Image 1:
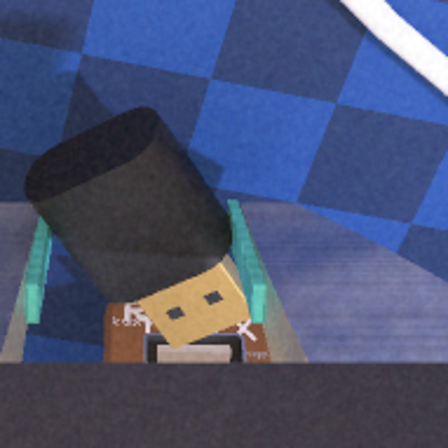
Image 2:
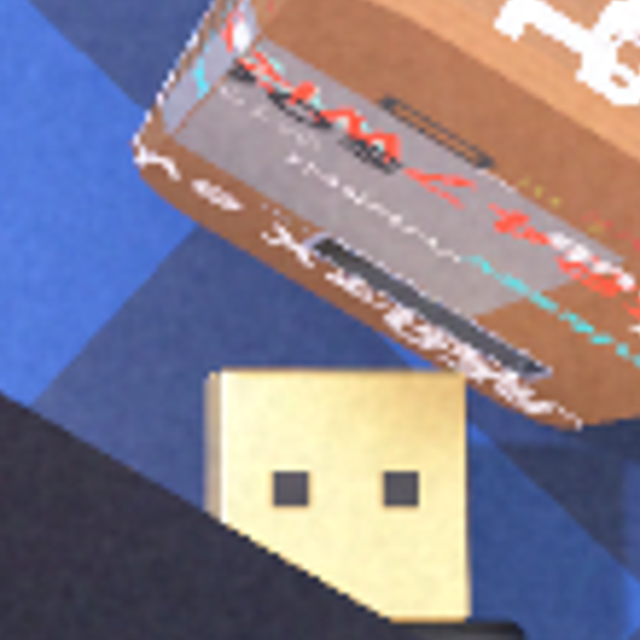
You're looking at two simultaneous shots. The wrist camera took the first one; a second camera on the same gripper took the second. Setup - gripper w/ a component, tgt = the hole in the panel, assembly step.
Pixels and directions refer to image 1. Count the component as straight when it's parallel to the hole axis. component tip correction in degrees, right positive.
-30
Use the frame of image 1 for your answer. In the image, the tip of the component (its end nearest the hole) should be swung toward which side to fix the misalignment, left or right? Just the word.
left
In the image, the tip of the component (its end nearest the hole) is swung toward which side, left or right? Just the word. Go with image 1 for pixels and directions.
right
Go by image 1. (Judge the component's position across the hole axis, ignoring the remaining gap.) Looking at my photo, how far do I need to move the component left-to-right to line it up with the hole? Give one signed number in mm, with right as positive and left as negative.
-2.3 mm
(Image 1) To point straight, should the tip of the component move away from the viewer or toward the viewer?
toward
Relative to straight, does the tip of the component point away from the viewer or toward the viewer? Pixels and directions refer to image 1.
away
